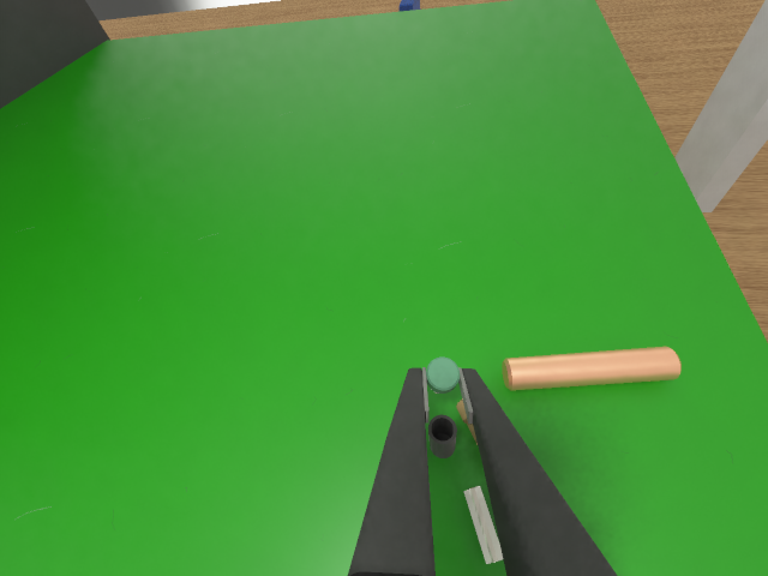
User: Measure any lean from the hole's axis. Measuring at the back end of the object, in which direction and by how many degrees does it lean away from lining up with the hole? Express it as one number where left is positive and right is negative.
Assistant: -4°
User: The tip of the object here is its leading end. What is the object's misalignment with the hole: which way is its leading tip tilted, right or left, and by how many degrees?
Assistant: Left, 4 degrees
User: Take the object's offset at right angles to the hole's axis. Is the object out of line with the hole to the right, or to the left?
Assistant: left
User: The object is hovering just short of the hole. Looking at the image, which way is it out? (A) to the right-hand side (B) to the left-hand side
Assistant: B
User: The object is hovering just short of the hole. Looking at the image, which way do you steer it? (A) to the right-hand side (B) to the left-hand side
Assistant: A
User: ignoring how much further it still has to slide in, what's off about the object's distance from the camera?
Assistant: it's too far
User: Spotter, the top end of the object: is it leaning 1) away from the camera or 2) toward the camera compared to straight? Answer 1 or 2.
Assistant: 2
